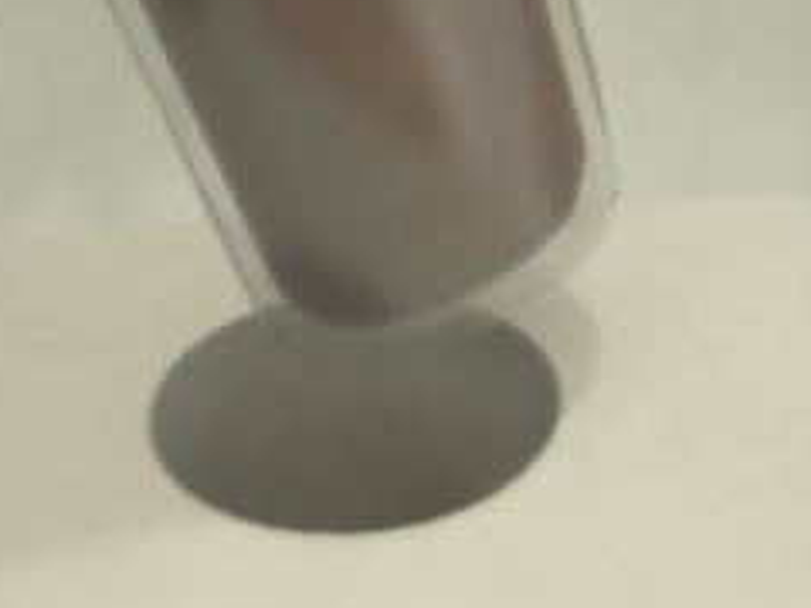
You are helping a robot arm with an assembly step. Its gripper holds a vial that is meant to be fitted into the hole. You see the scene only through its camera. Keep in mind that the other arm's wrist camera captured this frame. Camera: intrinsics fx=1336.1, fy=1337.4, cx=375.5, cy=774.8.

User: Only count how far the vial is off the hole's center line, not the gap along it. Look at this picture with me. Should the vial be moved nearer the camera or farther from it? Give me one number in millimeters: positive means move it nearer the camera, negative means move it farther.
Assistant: +3.6 mm
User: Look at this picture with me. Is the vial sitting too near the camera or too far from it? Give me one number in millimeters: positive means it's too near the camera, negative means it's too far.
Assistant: -3.6 mm
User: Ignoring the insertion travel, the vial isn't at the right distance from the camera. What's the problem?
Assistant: It's too far from the camera.
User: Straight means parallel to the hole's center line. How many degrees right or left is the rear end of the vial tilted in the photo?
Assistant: 19° left.
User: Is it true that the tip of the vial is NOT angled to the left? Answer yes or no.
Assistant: yes
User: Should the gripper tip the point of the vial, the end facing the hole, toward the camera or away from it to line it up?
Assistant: Away from it
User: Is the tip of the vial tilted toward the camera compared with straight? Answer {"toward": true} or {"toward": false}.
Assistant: {"toward": true}
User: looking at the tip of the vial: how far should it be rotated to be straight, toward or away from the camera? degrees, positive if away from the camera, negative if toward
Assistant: +5°
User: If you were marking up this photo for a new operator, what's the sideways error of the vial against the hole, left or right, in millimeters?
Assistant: Right, 3.0 mm
